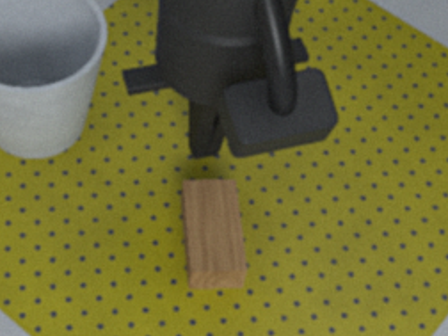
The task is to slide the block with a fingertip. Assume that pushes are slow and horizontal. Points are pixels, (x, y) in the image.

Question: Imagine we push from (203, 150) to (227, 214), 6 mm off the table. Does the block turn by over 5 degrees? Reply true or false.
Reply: true
